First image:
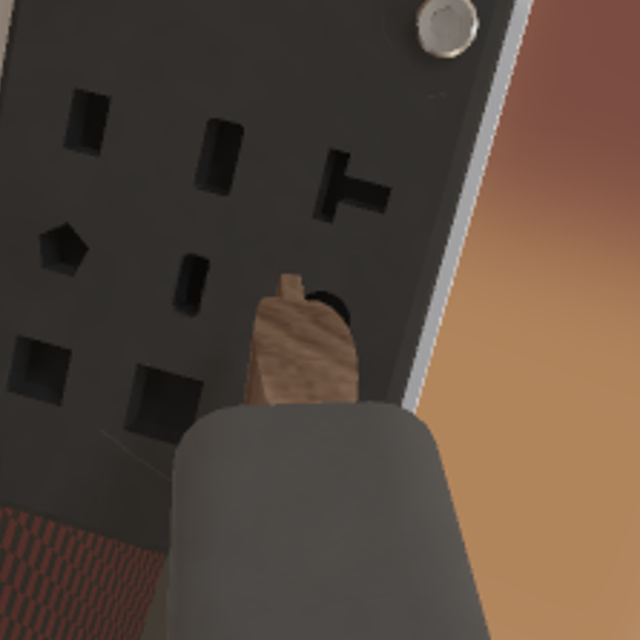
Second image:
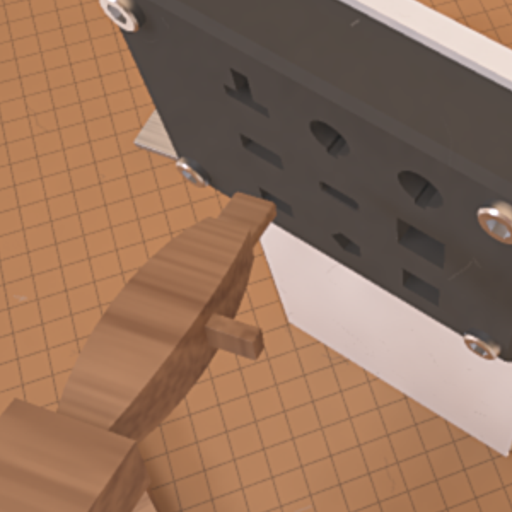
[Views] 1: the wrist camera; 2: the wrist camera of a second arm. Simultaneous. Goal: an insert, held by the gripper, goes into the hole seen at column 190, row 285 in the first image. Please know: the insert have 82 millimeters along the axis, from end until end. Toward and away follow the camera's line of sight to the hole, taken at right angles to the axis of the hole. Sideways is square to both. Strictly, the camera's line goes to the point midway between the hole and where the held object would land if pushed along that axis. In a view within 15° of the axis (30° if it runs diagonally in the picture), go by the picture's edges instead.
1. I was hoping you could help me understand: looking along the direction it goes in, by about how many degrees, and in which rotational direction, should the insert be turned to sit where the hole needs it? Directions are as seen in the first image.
5° clockwise
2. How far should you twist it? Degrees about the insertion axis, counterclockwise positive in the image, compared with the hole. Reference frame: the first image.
-5
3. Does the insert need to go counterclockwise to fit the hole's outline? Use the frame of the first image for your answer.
No
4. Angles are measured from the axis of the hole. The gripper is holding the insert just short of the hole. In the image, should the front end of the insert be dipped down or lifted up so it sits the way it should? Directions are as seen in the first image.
down
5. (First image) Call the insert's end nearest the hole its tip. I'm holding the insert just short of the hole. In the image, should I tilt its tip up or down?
Down
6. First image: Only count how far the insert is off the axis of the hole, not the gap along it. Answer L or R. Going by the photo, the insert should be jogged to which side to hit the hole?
L
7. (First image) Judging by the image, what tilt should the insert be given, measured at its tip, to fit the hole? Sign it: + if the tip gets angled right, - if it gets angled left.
12°
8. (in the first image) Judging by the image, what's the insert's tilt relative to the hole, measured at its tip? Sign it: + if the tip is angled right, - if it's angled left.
-12°
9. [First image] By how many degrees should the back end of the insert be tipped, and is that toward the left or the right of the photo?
12°, toward the left.
